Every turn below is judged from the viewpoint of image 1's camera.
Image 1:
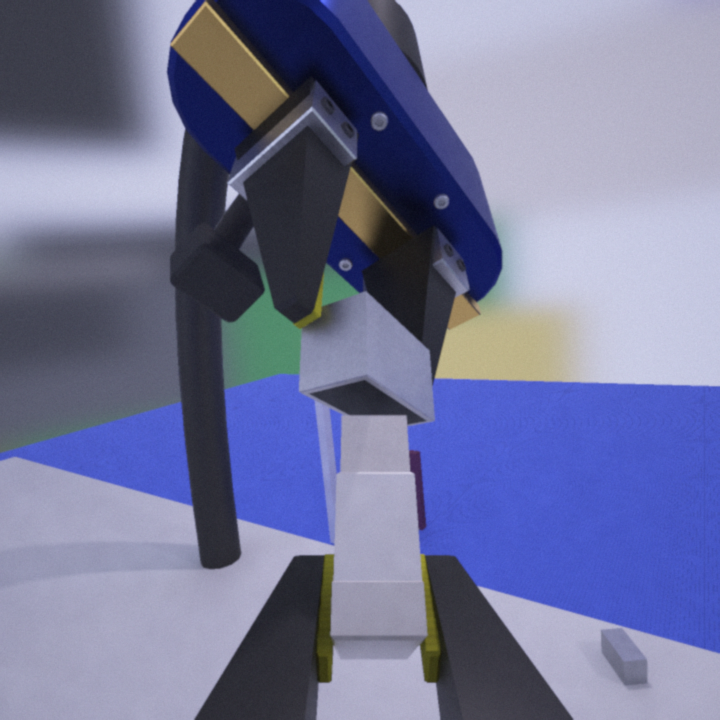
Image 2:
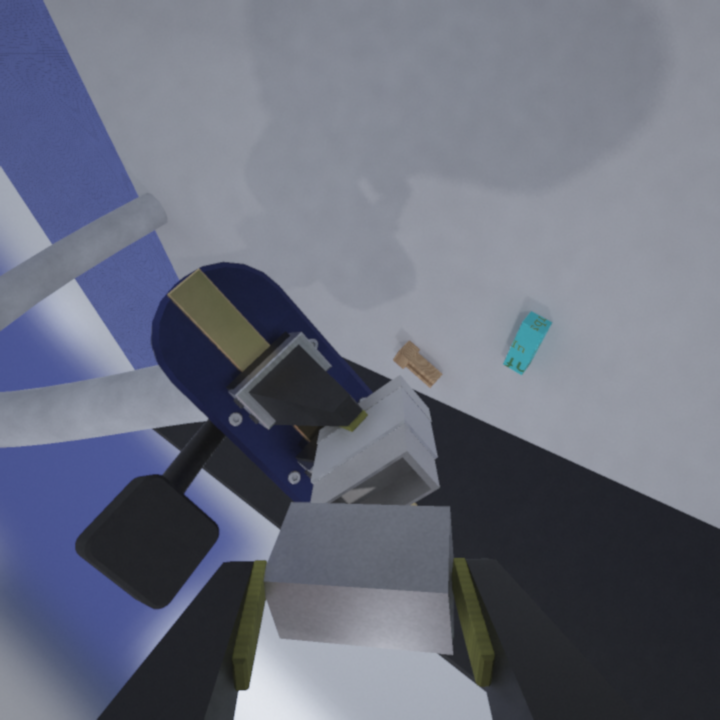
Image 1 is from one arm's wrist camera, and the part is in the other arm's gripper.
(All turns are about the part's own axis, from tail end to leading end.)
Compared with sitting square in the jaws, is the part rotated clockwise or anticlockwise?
Clockwise
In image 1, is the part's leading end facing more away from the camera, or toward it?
Toward
